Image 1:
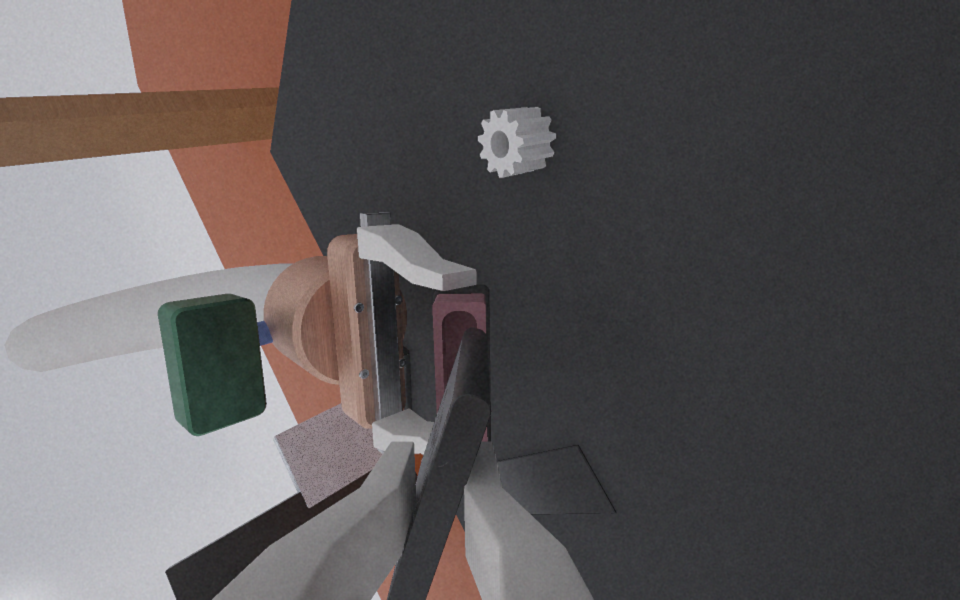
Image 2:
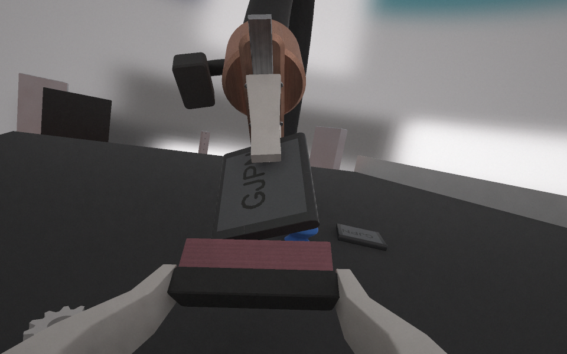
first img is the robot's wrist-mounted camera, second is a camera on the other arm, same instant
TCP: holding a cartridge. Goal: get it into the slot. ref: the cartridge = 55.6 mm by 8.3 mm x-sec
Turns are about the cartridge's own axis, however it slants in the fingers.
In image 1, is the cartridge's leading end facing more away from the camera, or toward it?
away
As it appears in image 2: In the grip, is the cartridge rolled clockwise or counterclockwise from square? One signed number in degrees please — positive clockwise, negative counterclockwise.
-19
